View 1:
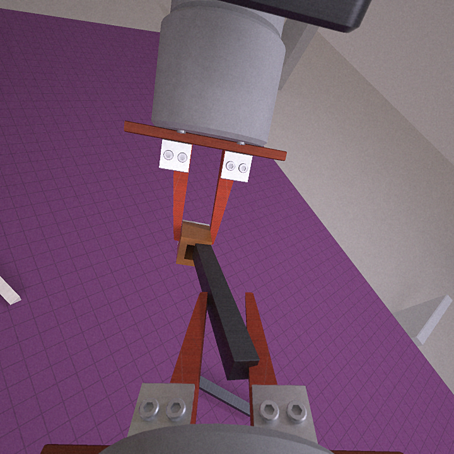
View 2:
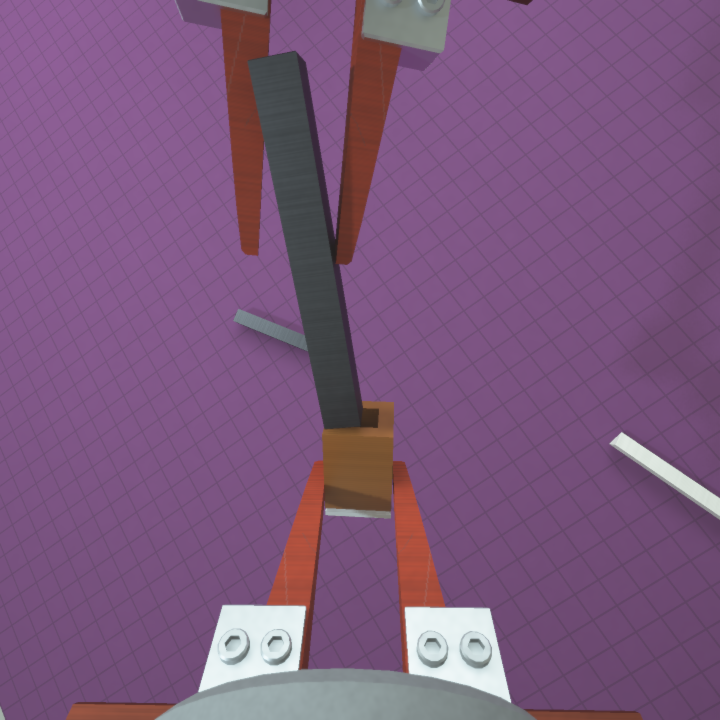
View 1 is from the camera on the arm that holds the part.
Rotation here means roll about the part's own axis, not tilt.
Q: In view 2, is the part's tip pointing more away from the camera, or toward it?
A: Away

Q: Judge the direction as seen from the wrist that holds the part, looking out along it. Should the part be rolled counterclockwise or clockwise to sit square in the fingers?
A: Counterclockwise

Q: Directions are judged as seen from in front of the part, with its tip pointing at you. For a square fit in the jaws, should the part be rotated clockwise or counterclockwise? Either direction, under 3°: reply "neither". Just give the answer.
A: Clockwise
